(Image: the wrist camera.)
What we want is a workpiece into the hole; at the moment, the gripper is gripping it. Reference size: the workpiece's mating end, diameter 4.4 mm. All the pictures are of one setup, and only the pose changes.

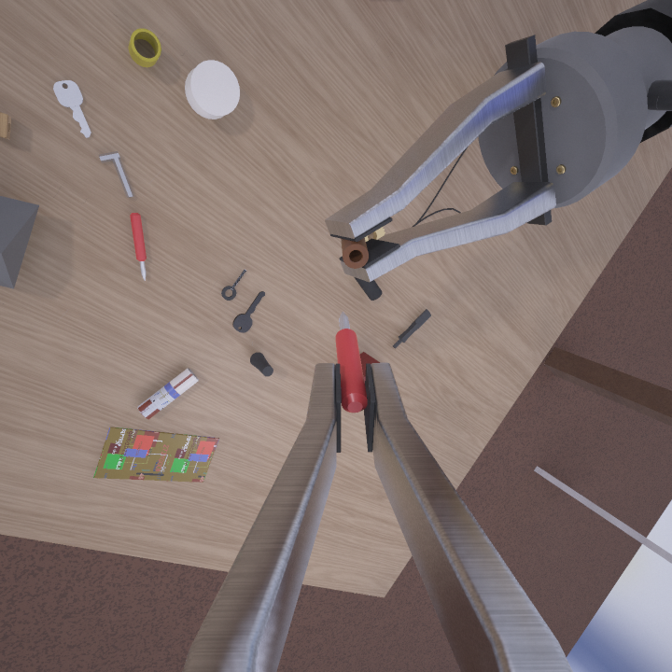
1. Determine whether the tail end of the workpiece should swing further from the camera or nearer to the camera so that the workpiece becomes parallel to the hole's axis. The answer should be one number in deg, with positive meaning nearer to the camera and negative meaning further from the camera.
+1
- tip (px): (342, 312)
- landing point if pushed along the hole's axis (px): (342, 310)

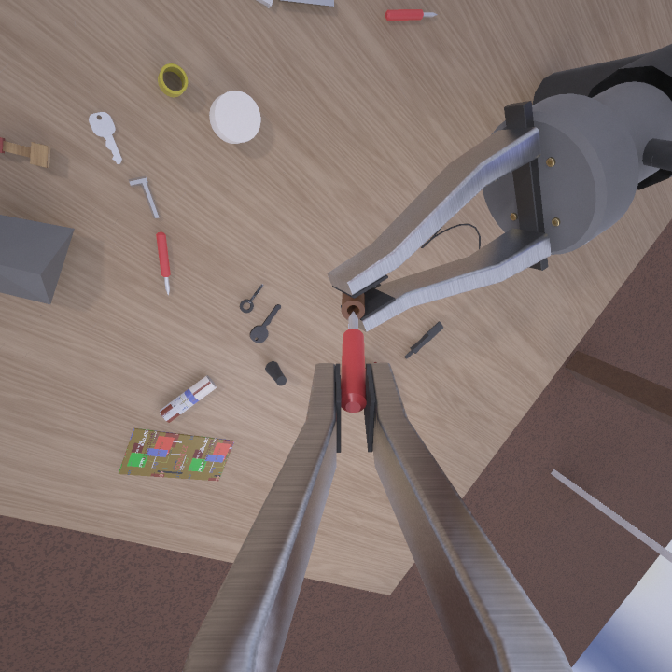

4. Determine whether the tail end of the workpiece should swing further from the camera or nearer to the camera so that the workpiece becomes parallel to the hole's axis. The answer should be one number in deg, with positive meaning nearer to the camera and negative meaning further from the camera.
0
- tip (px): (353, 311)
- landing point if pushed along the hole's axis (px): (353, 306)

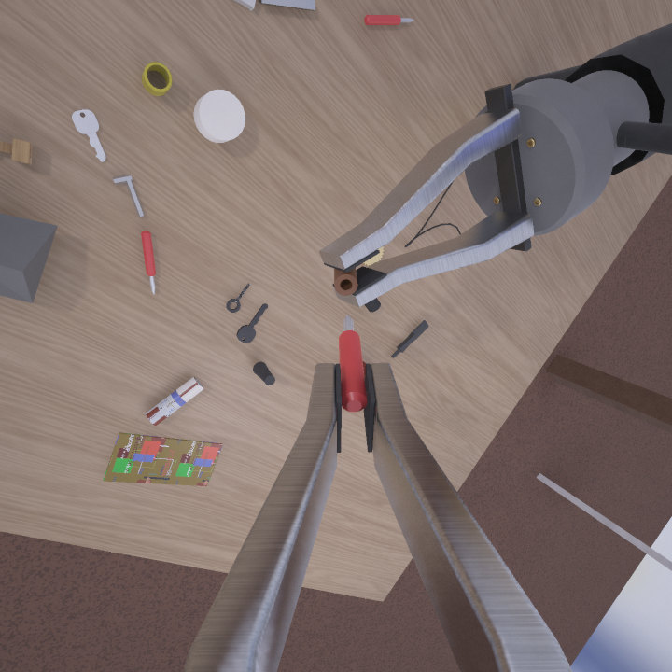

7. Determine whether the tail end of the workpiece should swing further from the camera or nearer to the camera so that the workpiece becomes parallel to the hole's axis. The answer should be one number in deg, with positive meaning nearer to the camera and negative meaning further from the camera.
0
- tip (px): (347, 315)
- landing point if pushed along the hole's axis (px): (346, 301)

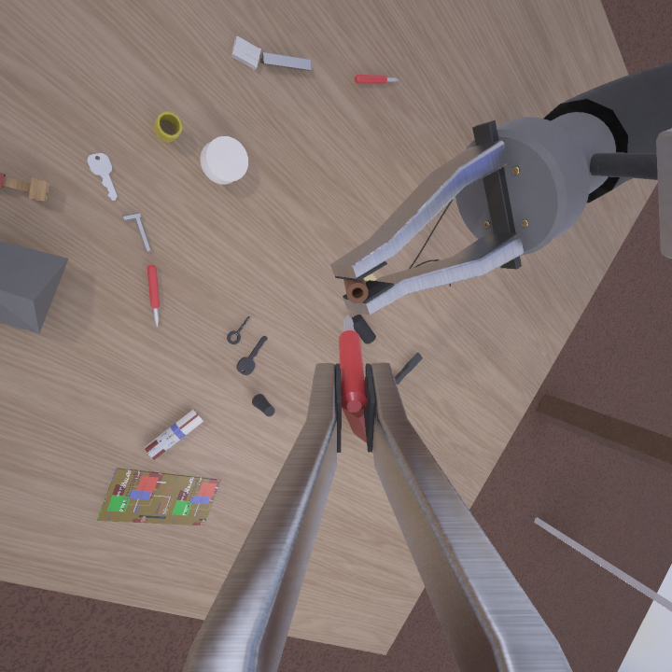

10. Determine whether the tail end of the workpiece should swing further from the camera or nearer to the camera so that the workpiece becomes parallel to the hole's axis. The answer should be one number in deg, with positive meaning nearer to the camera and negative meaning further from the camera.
+6
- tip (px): (347, 315)
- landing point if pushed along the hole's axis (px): (344, 296)

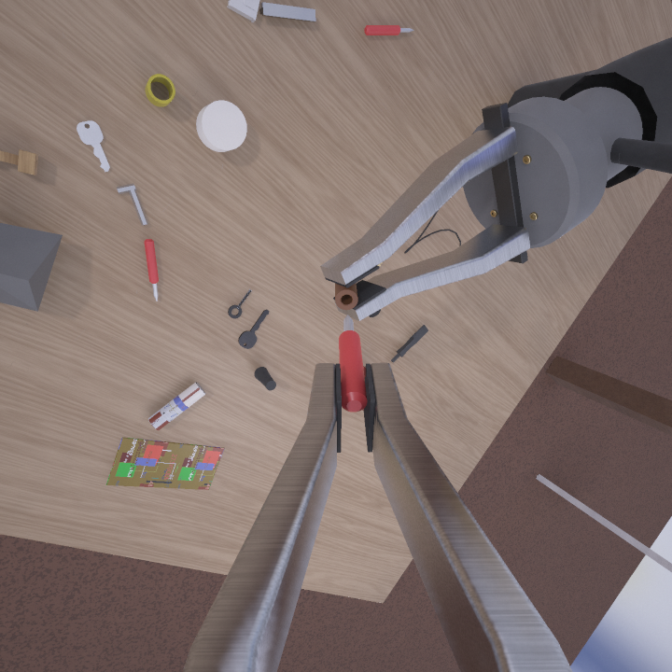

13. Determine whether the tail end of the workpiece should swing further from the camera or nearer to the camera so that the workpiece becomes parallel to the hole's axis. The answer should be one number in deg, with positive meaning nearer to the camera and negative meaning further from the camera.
0
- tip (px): (347, 315)
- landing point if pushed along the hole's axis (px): (346, 300)

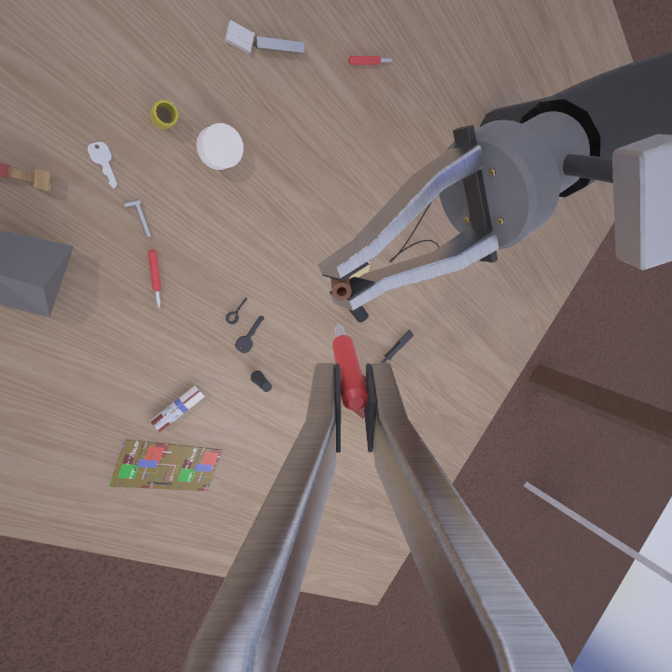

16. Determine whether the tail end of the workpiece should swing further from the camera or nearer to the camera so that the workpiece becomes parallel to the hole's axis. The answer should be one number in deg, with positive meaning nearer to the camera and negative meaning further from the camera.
-2
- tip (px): (337, 323)
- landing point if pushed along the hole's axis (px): (333, 284)

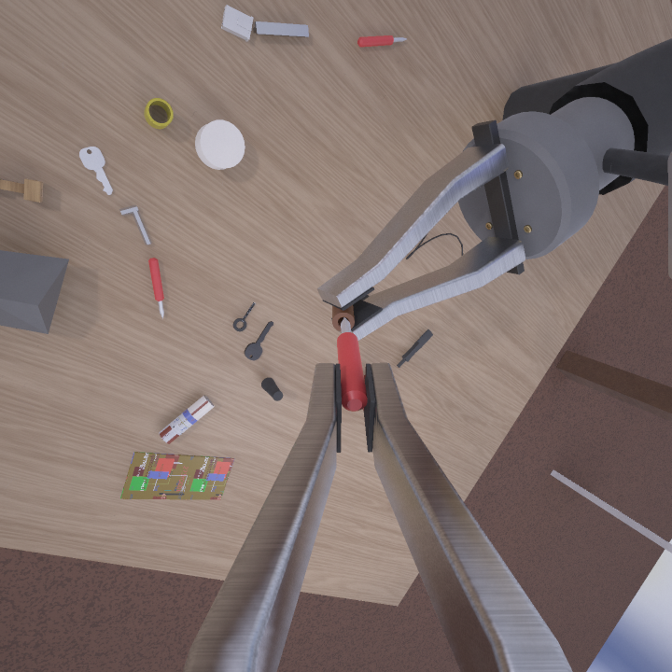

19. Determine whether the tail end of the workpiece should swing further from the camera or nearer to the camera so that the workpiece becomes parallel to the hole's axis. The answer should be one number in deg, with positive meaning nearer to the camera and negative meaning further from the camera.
-2
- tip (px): (344, 318)
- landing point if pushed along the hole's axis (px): (343, 304)
